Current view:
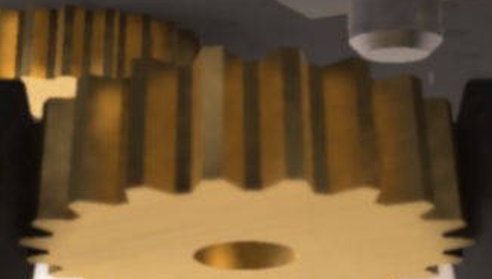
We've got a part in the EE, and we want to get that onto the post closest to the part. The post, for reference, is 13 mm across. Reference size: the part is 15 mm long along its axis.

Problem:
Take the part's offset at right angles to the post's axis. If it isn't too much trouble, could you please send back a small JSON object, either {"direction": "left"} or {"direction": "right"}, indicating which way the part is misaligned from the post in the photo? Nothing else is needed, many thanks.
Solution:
{"direction": "left"}

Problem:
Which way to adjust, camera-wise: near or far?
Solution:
Far.

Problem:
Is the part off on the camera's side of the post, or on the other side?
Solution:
the camera's side

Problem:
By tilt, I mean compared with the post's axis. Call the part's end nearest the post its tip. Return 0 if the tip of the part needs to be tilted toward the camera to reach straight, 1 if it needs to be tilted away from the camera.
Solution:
0

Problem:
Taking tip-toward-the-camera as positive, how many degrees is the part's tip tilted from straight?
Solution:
-14 degrees

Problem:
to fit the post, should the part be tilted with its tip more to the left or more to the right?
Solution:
right

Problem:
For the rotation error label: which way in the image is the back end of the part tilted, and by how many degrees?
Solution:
Right, 3°

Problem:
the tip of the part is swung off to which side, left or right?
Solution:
left
